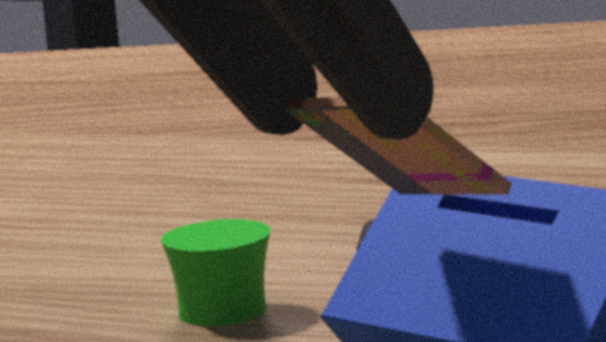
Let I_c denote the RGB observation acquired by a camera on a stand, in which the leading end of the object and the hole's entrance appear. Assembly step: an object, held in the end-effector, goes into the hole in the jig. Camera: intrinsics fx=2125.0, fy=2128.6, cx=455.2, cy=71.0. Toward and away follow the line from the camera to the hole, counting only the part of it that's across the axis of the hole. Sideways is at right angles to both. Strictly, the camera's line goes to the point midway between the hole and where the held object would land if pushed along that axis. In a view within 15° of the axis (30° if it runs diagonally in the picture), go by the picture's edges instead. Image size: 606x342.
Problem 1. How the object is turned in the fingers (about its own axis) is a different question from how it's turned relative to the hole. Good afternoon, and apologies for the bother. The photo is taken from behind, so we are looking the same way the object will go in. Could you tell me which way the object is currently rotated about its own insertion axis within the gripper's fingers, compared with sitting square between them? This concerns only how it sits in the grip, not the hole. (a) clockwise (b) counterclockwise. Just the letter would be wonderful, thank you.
b
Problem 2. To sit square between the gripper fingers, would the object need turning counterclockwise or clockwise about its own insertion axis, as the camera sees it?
Clockwise
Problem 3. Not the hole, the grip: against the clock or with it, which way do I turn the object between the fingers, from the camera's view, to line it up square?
with
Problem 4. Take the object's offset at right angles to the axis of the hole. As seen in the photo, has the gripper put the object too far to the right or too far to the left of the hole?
It has put it too far to the left.
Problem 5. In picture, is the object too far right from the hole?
No
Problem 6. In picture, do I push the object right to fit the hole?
Yes
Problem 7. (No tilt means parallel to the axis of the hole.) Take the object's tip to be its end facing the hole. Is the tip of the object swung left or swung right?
It's swung right.
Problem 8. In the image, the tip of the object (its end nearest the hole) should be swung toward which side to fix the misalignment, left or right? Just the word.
left
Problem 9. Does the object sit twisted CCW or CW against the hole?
It sits twisted 4° CCW.
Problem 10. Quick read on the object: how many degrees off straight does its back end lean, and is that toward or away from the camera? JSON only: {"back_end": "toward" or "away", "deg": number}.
{"back_end": "toward", "deg": 2}
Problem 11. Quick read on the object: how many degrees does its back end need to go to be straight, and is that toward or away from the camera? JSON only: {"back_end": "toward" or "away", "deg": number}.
{"back_end": "away", "deg": 2}
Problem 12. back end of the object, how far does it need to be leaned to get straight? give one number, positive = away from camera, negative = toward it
+2°
